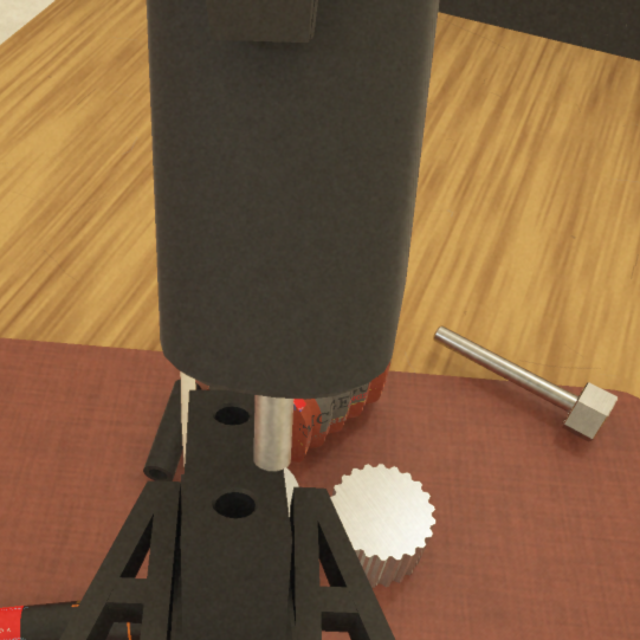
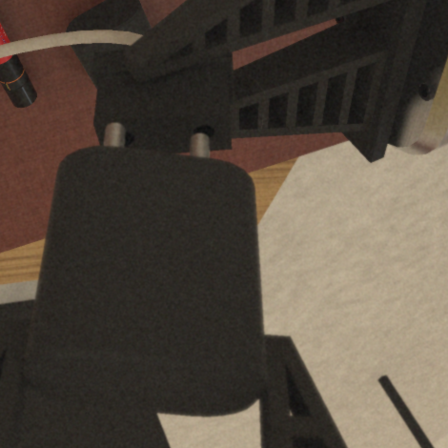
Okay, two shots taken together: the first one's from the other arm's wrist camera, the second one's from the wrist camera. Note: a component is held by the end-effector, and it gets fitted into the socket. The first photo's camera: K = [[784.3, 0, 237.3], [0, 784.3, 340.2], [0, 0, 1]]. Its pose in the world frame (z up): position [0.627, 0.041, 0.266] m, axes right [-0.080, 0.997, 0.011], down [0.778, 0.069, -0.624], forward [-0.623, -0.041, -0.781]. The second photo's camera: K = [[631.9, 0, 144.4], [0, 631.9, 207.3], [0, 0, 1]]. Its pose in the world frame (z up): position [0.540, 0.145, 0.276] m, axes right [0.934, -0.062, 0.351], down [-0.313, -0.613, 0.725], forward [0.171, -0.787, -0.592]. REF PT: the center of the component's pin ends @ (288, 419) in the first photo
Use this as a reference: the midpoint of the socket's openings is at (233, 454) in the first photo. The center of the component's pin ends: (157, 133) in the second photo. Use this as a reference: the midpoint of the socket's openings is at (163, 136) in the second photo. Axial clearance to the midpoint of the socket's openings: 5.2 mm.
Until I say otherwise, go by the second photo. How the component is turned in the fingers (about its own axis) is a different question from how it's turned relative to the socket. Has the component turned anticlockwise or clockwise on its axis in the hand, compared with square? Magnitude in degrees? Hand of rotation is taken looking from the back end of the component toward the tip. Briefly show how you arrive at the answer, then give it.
Across its tip, its midline runs from (106, 126) to (208, 139)
Square in the fingers, that would run from (106, 130) to (209, 136)
So it's rolled about 5° clockwise
Answer: clockwise, 5°

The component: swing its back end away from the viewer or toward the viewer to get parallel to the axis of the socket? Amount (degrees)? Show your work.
Tip at (157, 133)
50 mm back along its center line: (146, 341)
If it were straight, that would be at (150, 340)
The difference has a component of 1.3 px away from the viewer
At about 2.4 px/mm, that's 1.3 / 2.4 = 0.5 mm
Its back end leans asin(0.5 / 50) = 1° that way, so its tip points toward the viewer
Answer: toward, 1°

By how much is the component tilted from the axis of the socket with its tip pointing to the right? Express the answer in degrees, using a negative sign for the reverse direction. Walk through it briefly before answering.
Tip at (157, 133)
50 mm back along its center line: (146, 341)
If it were straight, that would be at (150, 340)
The difference has a component of 3.9 px to the left
At about 5.64 px/mm, that's 3.9 / 5.64 = 0.7 mm
Its back end leans asin(0.7 / 50) = 1° that way, so its tip points to the right
Answer: 1

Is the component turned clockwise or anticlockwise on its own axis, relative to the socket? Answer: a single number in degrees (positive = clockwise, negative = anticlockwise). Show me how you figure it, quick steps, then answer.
Across its tip, its midline runs from (106, 126) to (208, 139)
Matched to the socket, that would run from (107, 136) to (209, 129)
So it's rolled about 16° clockwise
Answer: 16

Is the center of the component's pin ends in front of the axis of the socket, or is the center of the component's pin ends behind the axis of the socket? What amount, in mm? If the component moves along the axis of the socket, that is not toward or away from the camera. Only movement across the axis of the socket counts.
in front, 6.7 mm

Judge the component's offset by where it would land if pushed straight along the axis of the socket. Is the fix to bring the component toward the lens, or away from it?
Away from the lens, 6.7 mm.
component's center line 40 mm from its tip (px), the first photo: (303, 96)
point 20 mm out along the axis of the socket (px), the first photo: (236, 317)
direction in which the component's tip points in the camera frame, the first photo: [-0.01, 0.89, 0.46]
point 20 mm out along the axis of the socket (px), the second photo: (161, 204)
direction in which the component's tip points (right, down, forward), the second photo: [0.05, -0.81, 0.59]
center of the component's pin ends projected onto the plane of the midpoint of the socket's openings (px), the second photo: (158, 116)
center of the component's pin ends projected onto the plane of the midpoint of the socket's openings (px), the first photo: (286, 453)

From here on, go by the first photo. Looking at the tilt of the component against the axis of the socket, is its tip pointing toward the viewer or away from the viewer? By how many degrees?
toward, 1°
